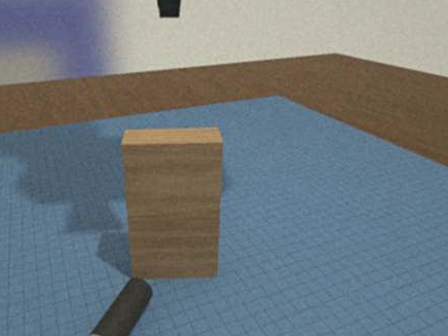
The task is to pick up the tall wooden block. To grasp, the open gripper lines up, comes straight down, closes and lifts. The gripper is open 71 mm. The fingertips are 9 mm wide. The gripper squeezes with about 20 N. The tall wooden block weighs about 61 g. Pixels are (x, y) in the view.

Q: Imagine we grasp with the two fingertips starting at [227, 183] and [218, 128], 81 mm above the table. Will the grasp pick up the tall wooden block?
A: Yes
